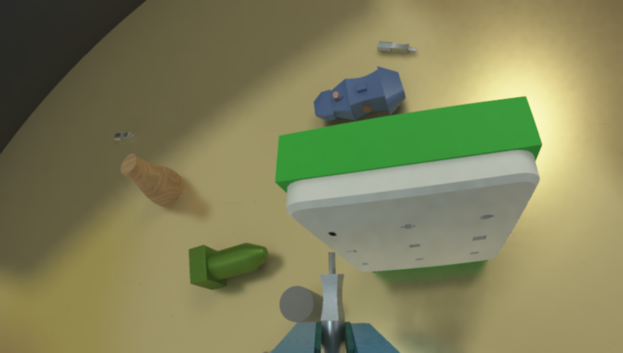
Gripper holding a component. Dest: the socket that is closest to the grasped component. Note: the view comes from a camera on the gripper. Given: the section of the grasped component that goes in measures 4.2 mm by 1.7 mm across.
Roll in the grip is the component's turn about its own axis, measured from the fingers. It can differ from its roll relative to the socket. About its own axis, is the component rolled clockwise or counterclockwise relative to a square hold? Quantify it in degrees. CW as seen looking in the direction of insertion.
Hard to tell from this view: probably between 6.0° clockwise and 36.0° counterclockwise. A closer look or another angle would help.
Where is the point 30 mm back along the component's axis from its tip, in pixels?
(333, 331)
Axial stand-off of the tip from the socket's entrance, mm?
6.5 mm
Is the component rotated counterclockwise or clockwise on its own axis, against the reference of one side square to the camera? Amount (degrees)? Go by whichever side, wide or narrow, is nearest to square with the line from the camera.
Can't tell exactly from this view: somewhere between 10.0° counterclockwise and 52.0° counterclockwise. A closer look or another angle would help.
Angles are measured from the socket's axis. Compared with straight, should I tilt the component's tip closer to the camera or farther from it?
Farther from the camera.
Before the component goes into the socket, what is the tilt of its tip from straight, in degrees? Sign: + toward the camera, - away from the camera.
+10.4°
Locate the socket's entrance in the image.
(332, 234)
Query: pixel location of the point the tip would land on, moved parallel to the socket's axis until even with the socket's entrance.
(332, 235)
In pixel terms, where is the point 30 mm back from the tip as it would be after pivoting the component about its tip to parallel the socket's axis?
(330, 332)
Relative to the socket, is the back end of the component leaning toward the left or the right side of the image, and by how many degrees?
Toward the right side, 1.9 degrees
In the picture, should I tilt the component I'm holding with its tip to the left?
No
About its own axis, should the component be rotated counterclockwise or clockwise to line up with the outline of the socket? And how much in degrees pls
Can't tell exactly from this view: probably between 19.0° clockwise and 23.0° counterclockwise. I'd look again from closer, or from another side.
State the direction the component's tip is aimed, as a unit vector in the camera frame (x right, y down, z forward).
[-0.02, -0.96, 0.27]
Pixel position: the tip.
(331, 252)
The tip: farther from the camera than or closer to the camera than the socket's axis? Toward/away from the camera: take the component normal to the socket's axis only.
farther
